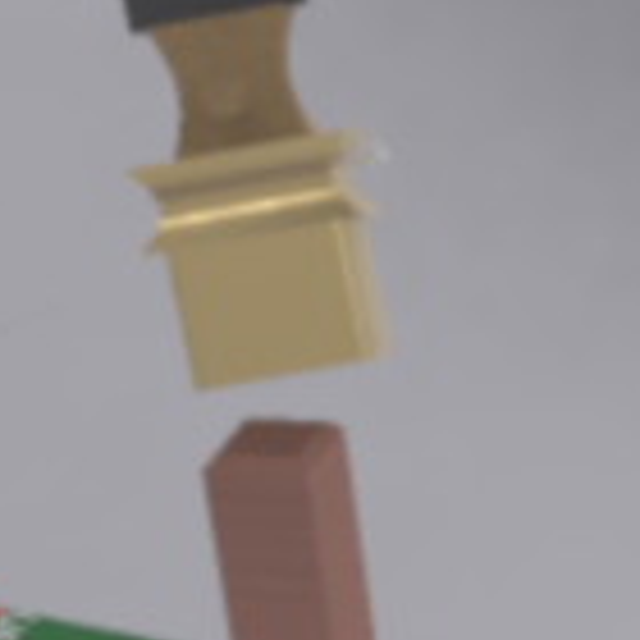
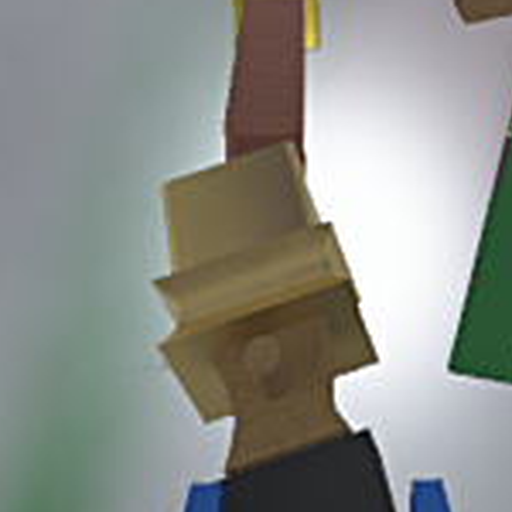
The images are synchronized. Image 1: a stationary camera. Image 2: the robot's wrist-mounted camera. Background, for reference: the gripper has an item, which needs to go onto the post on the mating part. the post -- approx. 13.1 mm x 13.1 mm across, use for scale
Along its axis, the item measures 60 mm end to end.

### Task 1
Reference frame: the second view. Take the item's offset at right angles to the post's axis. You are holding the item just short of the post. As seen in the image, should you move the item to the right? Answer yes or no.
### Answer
Yes
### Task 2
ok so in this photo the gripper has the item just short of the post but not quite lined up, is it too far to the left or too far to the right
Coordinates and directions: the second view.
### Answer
too far to the left
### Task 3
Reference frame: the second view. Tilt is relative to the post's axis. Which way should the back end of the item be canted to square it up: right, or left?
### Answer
It should be canted left.
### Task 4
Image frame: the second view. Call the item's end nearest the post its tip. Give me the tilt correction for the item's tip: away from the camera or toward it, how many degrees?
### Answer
Away from the camera, 17°
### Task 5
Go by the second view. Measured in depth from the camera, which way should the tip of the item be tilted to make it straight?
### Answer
Away from the camera
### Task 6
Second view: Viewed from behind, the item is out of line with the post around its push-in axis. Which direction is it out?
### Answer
Counterclockwise
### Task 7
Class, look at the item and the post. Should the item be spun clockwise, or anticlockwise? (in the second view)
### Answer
clockwise
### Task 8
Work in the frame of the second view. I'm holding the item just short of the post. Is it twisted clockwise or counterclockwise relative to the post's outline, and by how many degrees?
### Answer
Counterclockwise, 15 degrees.
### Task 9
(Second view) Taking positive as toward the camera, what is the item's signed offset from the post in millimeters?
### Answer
-2.9 mm
